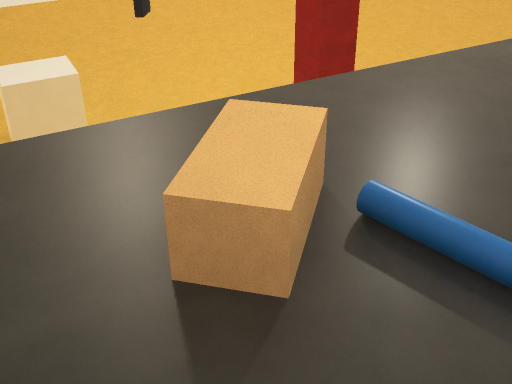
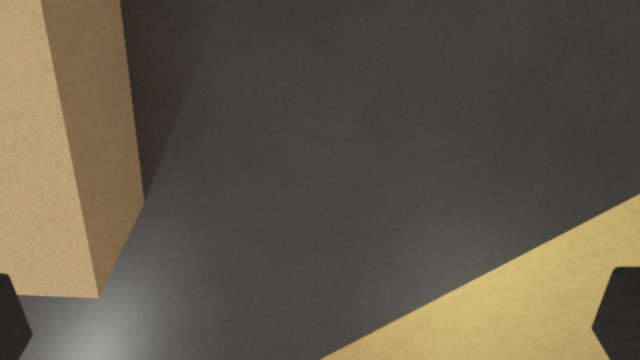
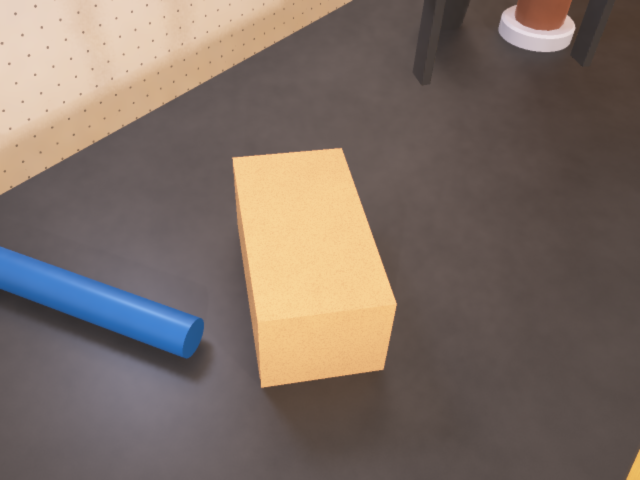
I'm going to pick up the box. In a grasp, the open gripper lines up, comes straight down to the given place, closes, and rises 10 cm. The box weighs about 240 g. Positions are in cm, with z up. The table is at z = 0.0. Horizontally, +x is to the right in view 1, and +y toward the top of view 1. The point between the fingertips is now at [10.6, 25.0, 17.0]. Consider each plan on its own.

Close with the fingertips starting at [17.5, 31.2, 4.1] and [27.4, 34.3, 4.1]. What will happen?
It slips out as the fingers close.

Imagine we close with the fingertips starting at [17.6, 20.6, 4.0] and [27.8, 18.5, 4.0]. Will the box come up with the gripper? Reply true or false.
true

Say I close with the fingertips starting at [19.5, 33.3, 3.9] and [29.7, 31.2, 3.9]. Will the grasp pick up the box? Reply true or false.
false
